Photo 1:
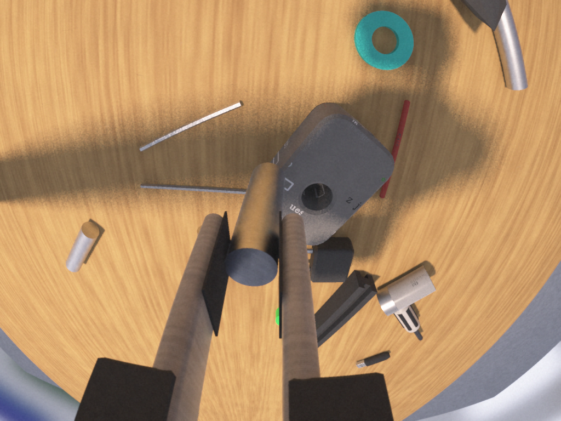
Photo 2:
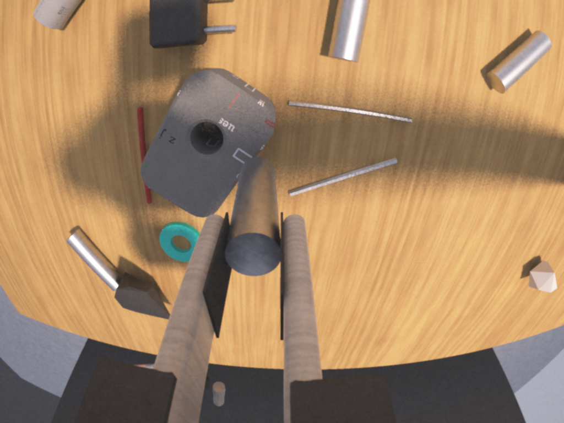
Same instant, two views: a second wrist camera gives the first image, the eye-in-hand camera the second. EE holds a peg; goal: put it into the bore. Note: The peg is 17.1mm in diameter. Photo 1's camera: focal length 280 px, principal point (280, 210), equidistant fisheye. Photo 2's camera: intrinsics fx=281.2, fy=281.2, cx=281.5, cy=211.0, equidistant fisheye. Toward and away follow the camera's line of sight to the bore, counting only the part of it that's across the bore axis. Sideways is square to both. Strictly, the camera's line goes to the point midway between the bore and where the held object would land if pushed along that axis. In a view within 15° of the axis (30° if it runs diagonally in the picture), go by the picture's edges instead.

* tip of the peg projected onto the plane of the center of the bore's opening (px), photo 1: (268, 172)
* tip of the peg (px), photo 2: (257, 172)
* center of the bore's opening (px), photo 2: (205, 139)
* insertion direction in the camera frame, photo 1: [0.00, -0.54, 0.84]
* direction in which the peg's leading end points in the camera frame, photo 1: [0.05, -0.54, 0.84]
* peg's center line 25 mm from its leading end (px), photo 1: (263, 204)

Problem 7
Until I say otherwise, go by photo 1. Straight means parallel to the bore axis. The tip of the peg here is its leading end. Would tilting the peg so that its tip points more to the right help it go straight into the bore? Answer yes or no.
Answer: no
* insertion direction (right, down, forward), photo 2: [0.00, -0.51, 0.86]

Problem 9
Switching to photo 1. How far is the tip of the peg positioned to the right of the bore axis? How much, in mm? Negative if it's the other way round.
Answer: -24.9

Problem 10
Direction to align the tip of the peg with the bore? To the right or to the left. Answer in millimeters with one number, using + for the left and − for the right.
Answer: -24.9
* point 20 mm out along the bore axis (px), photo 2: (194, 152)
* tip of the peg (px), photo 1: (268, 178)
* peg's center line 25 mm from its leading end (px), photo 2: (256, 196)

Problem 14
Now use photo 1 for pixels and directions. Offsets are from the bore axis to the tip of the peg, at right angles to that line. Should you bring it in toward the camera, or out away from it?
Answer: Out away from it
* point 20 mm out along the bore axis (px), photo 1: (322, 219)
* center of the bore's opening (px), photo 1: (317, 198)
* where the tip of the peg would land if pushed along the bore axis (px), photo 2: (258, 167)

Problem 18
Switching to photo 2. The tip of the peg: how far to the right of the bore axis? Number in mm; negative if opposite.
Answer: 31.1
